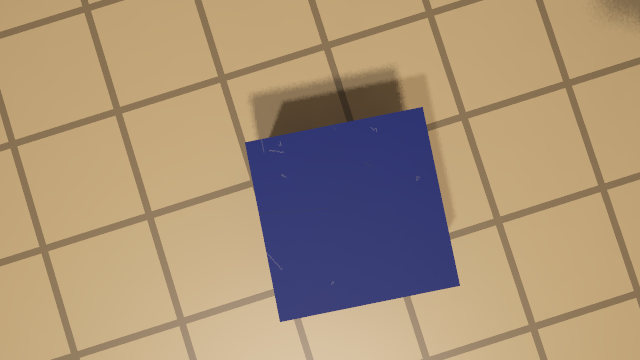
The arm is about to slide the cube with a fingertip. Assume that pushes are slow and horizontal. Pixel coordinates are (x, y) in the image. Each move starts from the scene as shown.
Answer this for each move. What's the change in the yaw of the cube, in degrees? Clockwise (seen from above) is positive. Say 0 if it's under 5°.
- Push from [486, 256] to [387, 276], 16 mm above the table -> 25
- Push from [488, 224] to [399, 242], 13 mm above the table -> 14
